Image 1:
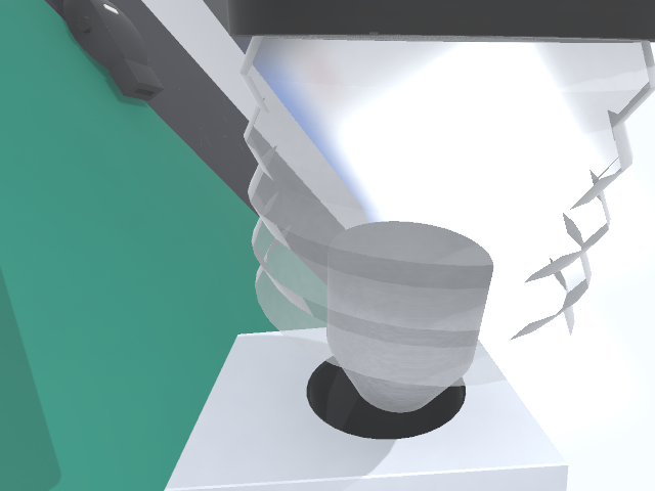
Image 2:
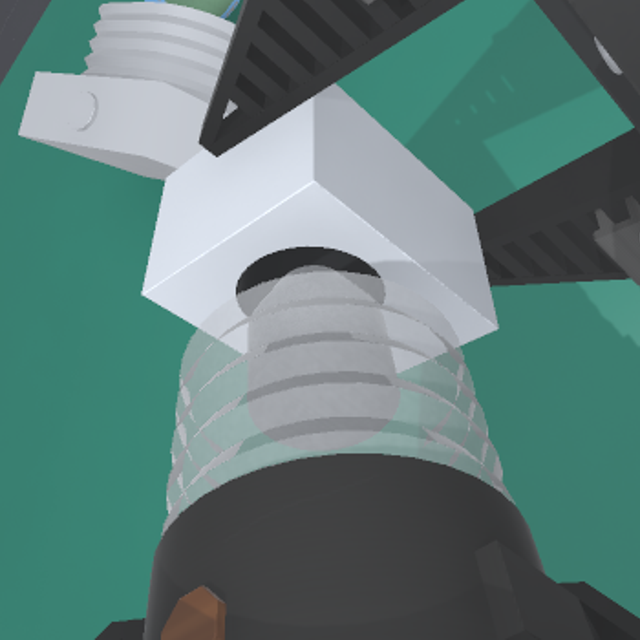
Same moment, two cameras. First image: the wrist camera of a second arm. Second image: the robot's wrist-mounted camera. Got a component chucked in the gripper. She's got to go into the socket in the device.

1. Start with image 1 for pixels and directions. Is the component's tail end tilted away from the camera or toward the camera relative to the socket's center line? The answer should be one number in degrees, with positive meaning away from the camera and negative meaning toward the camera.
-10.4
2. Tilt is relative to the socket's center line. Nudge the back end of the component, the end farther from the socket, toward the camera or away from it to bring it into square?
Away from it
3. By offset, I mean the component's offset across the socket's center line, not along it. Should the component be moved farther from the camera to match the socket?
Yes
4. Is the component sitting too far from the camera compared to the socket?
No
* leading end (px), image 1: (393, 380)
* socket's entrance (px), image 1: (383, 382)
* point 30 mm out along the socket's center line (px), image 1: (370, 177)
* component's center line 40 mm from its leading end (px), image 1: (428, 75)
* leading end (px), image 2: (312, 295)
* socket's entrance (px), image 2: (310, 296)
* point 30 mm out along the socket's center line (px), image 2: (309, 490)
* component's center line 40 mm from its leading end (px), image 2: (339, 547)
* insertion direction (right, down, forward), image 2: [0.04, -0.70, 0.71]
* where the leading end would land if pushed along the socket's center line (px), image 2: (312, 287)
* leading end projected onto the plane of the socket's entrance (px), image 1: (394, 388)
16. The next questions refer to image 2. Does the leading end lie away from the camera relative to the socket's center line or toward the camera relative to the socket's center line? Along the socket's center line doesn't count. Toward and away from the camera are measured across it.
toward
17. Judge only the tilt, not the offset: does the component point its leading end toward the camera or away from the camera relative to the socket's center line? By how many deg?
away, 12.0°
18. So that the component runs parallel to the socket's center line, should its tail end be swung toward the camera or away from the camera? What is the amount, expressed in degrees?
away, 12.0°
